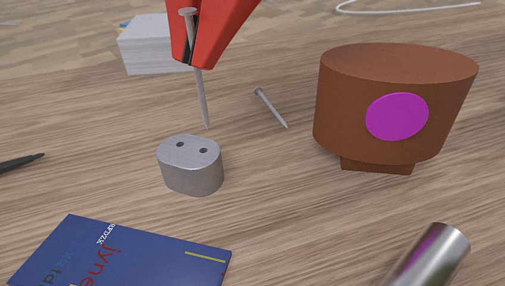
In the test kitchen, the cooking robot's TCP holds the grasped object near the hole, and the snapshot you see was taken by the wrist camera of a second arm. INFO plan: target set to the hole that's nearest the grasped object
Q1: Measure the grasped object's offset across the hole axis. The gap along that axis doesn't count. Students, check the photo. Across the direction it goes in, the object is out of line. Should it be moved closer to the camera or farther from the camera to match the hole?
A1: Farther
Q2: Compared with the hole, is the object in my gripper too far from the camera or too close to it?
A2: It's too close to the camera.
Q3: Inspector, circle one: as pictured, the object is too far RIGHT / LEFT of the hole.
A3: Right
